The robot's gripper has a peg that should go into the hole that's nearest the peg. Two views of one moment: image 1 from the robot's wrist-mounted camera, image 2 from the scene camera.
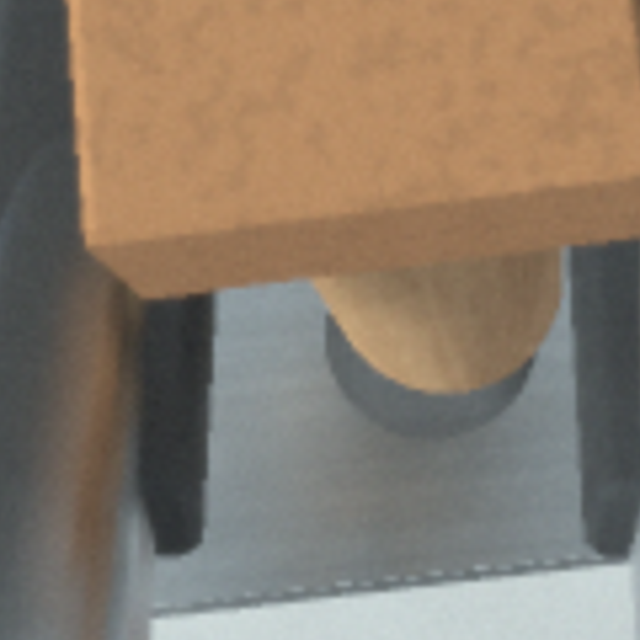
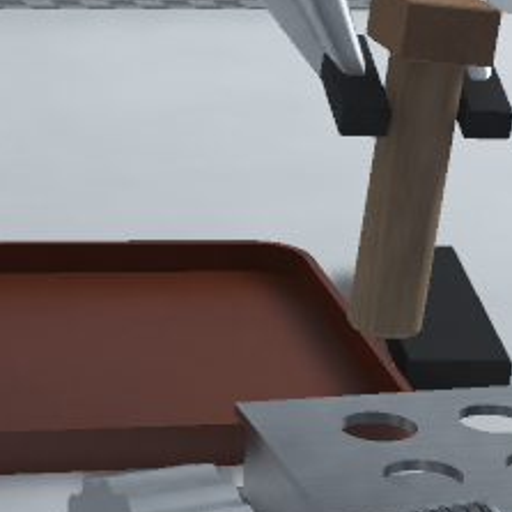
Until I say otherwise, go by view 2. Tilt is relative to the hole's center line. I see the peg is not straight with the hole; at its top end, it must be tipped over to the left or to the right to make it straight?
It must be tipped to the left.
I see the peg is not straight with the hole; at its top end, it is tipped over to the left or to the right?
It is tipped to the right.
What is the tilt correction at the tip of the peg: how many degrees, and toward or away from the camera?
1.7° away from the camera
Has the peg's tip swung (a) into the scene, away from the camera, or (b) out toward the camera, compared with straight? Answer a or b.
b
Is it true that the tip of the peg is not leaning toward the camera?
No
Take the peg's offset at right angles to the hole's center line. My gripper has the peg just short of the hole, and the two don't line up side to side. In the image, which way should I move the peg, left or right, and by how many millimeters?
Right, 1 mm
